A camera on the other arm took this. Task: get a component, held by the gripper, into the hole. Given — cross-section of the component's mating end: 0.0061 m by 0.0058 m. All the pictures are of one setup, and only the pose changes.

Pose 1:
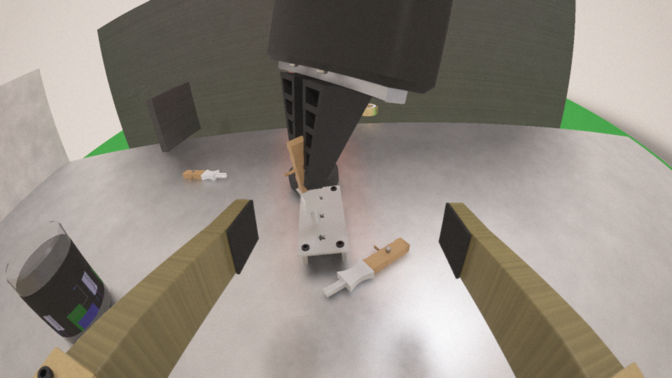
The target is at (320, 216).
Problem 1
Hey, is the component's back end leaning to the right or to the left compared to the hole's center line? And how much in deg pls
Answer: left, 3.7 degrees
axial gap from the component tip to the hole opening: 3.9 mm

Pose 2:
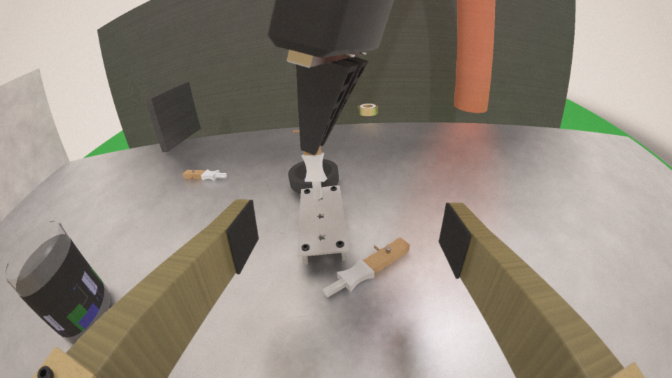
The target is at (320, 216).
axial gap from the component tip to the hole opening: 16.2 mm

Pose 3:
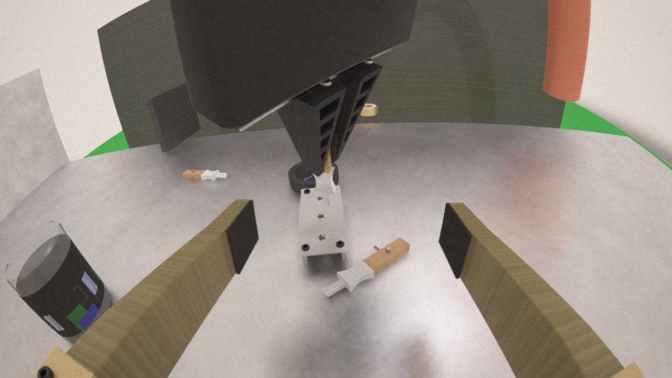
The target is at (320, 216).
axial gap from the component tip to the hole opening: 11.0 mm

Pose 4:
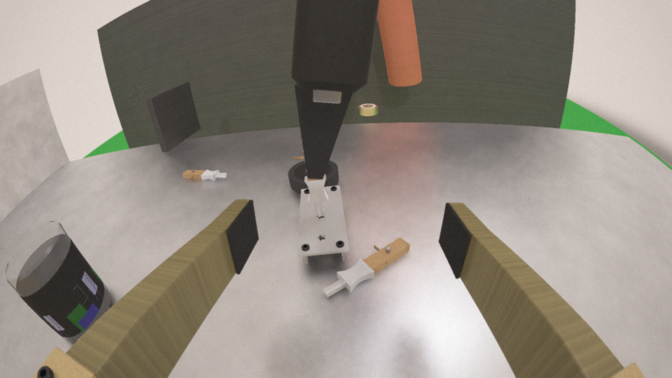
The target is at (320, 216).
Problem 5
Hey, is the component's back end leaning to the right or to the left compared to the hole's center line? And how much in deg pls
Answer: 0.0 degrees
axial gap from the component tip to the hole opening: 1.1 mm
